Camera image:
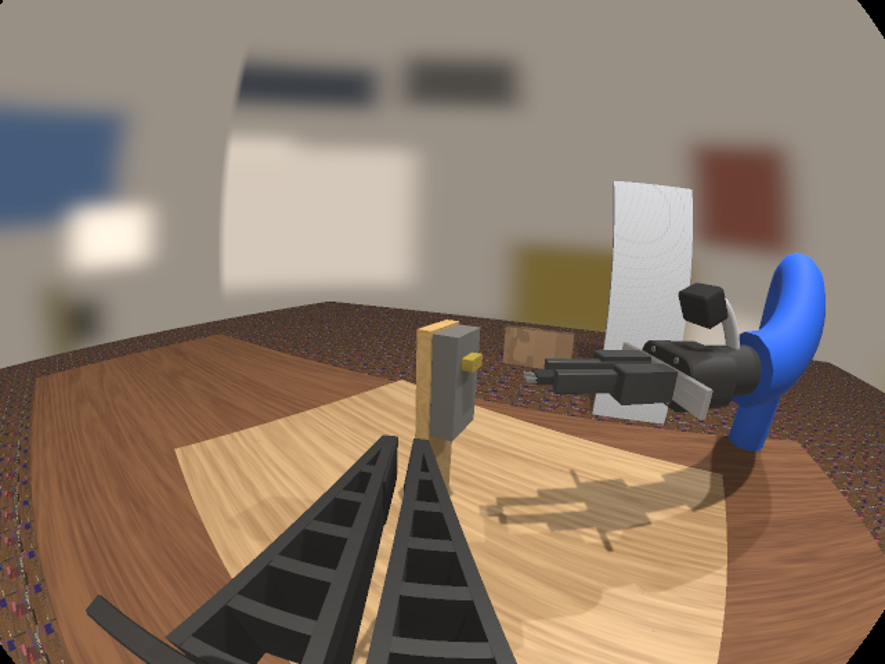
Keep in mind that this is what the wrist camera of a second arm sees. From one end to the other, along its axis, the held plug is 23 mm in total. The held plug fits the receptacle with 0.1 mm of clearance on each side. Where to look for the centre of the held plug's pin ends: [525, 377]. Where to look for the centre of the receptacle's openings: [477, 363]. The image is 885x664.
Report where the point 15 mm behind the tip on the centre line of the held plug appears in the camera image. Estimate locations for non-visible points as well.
[545, 377]

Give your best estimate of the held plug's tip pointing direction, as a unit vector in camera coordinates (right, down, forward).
[-1.00, -0.03, 0.07]

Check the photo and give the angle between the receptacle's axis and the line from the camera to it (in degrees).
71

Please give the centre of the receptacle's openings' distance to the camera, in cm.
24.4 cm

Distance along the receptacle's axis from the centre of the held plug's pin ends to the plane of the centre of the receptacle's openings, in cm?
3.6 cm

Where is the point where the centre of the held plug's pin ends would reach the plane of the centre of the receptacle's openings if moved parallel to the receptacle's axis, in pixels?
[477, 368]

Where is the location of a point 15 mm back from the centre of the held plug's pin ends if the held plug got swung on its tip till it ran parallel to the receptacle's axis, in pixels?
[545, 380]

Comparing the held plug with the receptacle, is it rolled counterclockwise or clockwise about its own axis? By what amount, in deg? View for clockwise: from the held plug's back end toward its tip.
Hard to tell from this view: somewhere between 20° clockwise and 13° counterclockwise. I'd look again from closer, or from another side.

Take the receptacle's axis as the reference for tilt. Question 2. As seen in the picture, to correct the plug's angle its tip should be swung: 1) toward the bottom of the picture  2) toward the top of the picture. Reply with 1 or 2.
2

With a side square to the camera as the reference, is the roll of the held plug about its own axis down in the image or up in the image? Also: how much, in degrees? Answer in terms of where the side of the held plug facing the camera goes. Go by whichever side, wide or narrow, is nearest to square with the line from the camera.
Hard to tell from this view: somewhere between 8° up and 26° down. A closer look or another angle would help.

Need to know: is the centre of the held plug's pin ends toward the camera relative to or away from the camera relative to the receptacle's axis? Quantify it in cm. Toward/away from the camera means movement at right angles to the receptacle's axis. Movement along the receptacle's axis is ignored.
Unclear from this view: probably between 1.0 cm toward and 0.3 cm away. I'd look again from closer, or from another side.

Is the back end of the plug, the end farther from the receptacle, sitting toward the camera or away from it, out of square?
Away from it
